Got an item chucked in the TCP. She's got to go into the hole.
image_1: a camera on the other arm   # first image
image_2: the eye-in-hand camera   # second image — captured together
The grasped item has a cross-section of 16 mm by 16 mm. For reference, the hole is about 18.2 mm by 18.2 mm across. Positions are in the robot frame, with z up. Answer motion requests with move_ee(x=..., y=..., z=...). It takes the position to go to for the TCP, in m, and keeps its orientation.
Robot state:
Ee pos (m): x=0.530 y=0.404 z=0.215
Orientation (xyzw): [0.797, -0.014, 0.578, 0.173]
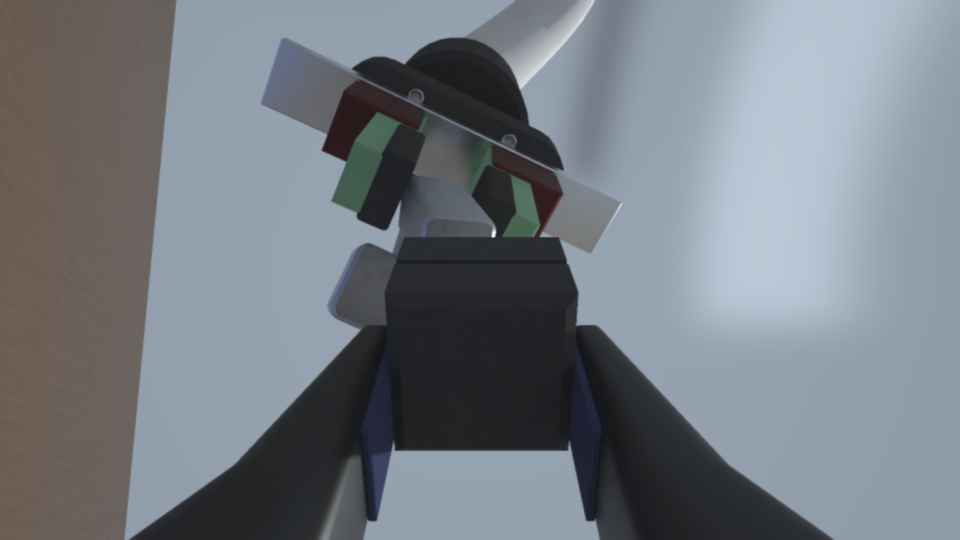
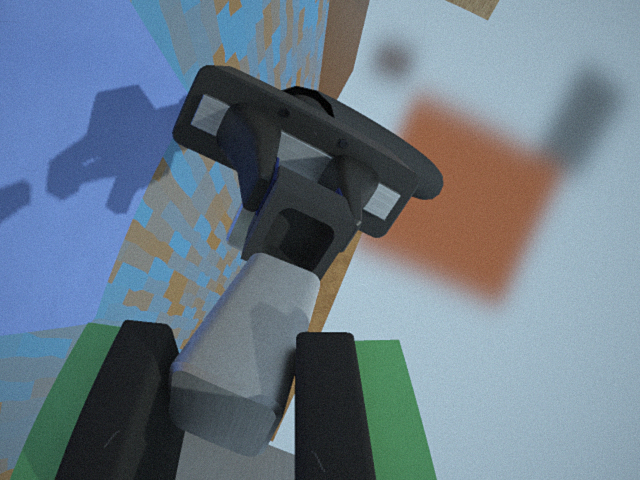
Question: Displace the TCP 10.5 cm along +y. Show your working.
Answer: Now at x=0.530 y=0.404 z=0.215
Move by x=0.000 y=0.105 z=0.000
x: 0.530 + 0.000 = 0.530
y: 0.404 + 0.105 = 0.509
z: 0.215 + 0.000 = 0.215
Final answer: move_ee(x=0.530, y=0.509, z=0.215)
